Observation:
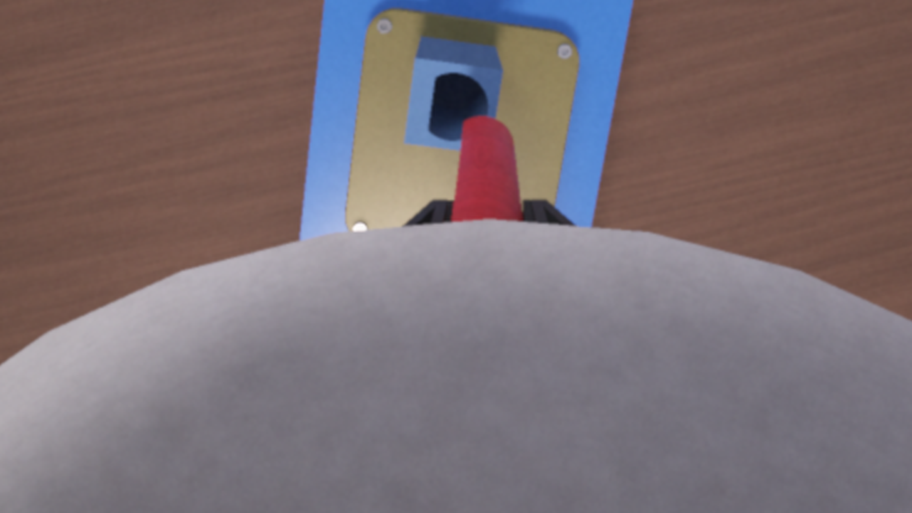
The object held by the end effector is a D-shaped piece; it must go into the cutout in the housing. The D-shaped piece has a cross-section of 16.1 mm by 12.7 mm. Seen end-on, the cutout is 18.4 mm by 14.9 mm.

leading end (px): (482, 147)
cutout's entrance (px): (453, 107)
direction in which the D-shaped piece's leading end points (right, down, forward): [0.01, -0.22, 0.98]
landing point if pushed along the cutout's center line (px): (481, 137)
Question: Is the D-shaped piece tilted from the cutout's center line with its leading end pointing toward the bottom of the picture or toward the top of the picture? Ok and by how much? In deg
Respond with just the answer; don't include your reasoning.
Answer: 0 degrees
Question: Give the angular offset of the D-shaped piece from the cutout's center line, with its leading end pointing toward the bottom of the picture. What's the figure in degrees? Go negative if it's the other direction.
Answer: 0
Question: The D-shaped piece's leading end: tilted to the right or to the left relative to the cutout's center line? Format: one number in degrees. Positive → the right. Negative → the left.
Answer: 2
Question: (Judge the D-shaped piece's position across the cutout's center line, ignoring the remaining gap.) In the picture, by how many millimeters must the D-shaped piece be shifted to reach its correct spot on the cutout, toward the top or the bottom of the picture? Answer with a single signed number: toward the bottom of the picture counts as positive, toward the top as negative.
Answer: -8 mm
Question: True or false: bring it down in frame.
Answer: False
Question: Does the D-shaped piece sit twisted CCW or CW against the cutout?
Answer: It sits twisted 9° CCW.
